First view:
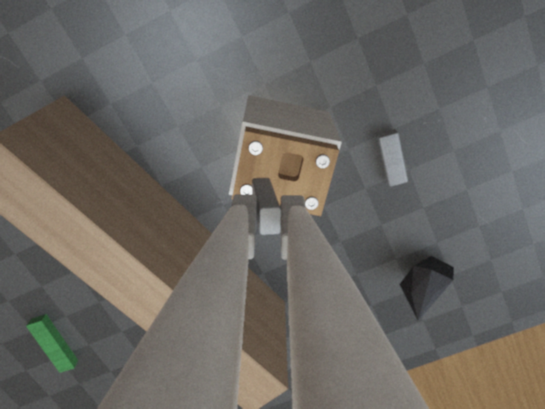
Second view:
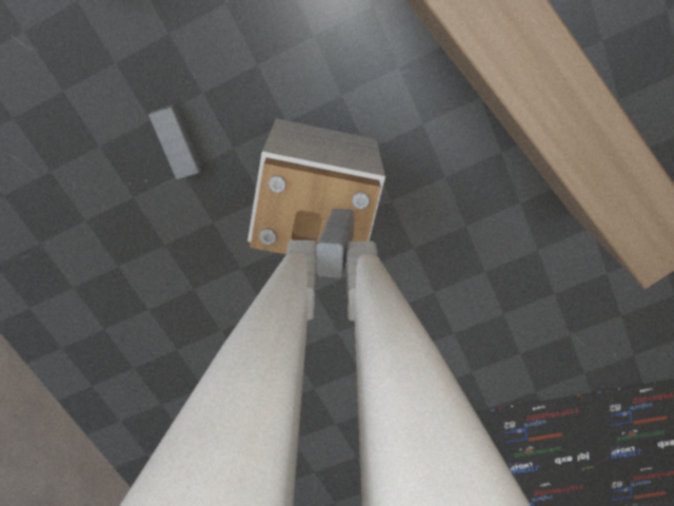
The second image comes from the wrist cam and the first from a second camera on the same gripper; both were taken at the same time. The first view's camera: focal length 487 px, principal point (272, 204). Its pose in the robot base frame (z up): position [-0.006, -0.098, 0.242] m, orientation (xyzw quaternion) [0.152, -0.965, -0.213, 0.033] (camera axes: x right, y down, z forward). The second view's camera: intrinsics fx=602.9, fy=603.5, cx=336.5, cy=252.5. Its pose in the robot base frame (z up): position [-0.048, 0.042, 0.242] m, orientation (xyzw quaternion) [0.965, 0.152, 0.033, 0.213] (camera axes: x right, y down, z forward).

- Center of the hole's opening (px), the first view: (290, 167)
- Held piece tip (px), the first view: (260, 189)
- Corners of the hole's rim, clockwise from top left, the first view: (283, 151), (304, 155), (298, 182), (277, 178)
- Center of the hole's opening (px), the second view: (306, 227)
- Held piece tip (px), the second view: (342, 223)
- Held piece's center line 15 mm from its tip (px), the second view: (335, 242)
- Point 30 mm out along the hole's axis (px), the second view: (301, 268)
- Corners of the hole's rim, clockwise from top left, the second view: (296, 209), (322, 214), (316, 246), (290, 241)
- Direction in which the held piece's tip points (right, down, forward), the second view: [0.14, -0.42, 0.90]
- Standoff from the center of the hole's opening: 10 mm
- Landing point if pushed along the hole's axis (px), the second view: (342, 212)
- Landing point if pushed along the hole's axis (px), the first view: (261, 180)
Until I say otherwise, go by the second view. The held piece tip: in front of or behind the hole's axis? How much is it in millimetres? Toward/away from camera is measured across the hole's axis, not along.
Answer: In front, 6 mm
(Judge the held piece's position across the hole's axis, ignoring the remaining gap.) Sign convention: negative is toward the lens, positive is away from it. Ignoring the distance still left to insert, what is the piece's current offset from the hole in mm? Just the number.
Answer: -6
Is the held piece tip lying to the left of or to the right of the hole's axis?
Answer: Right
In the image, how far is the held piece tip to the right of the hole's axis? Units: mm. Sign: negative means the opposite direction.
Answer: 12
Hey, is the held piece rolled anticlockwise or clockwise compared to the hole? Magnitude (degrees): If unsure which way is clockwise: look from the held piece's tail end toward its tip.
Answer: Anticlockwise, 11°
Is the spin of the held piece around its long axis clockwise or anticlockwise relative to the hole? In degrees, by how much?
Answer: Anticlockwise, 11°
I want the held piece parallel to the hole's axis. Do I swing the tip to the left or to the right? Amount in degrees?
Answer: Left, 8°
